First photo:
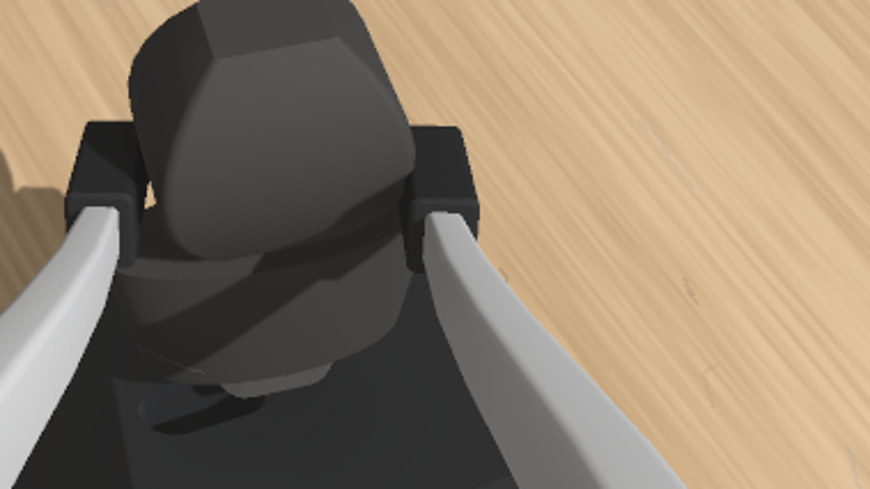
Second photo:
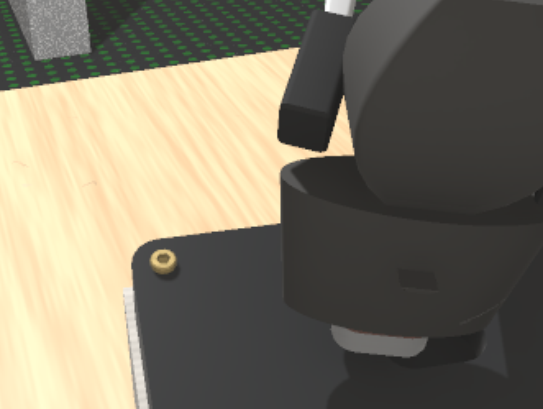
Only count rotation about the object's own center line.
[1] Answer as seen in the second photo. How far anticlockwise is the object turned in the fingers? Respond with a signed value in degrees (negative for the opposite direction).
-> 15

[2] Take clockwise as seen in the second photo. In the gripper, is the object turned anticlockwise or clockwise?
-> anticlockwise

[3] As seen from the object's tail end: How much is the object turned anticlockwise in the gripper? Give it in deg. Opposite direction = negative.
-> 15
